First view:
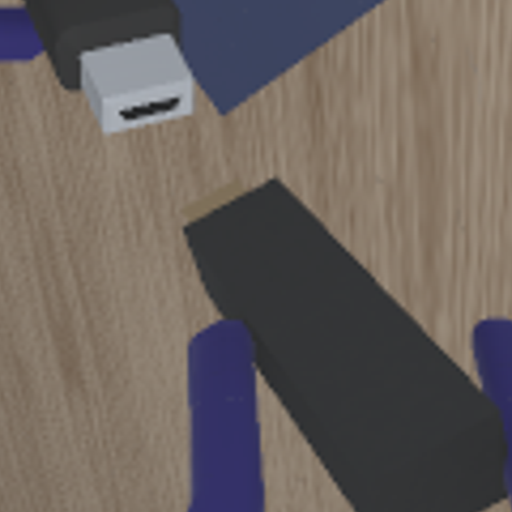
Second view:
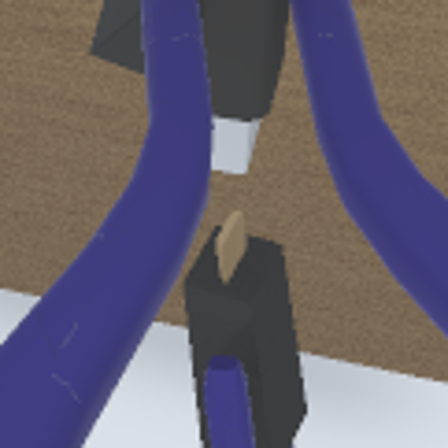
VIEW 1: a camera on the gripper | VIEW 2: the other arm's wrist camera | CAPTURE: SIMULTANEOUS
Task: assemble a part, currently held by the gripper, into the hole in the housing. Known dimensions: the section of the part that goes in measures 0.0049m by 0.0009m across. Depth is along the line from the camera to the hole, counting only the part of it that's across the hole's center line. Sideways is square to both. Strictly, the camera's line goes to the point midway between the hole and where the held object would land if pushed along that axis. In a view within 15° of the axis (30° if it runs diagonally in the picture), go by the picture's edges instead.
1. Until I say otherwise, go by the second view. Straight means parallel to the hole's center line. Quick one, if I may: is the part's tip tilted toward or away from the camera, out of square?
Toward
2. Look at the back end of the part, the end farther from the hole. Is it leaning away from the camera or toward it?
Away
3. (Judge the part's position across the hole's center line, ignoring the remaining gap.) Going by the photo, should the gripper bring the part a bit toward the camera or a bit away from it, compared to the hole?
A bit toward the camera, 1.1 mm.
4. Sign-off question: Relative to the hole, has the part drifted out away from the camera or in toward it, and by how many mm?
Out away from the camera, 1.1 mm
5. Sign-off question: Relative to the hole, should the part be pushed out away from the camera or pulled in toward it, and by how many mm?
In toward the camera, 1.1 mm
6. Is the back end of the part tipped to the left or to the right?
right
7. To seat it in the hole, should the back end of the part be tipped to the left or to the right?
left
